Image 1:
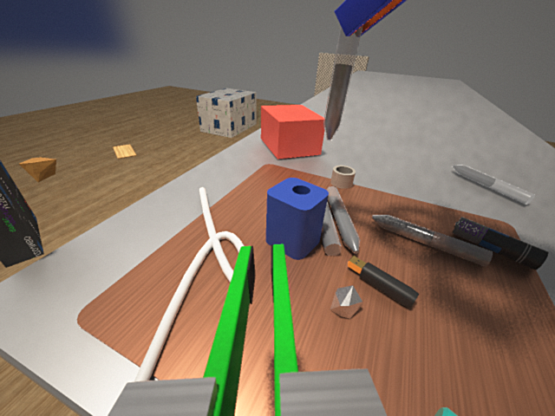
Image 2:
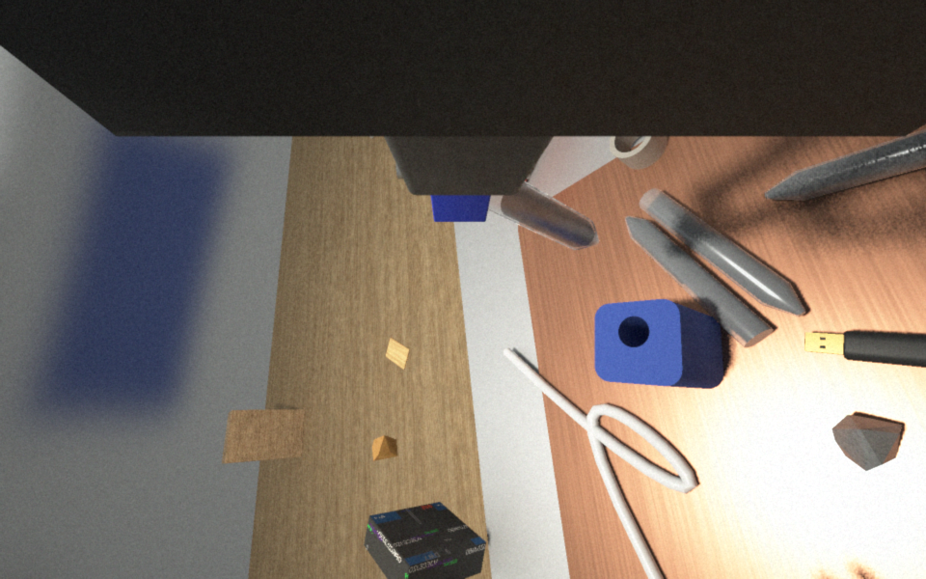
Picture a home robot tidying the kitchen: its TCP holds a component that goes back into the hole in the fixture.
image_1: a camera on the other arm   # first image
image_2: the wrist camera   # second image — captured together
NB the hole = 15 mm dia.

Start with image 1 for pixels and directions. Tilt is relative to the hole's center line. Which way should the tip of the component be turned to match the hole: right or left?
Right
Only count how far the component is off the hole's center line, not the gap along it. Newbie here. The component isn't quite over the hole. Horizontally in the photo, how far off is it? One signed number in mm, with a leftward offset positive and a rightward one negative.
-16.6 mm
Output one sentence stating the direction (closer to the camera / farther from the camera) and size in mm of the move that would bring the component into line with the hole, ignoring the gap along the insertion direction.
Move it 31.9 mm closer to the camera.
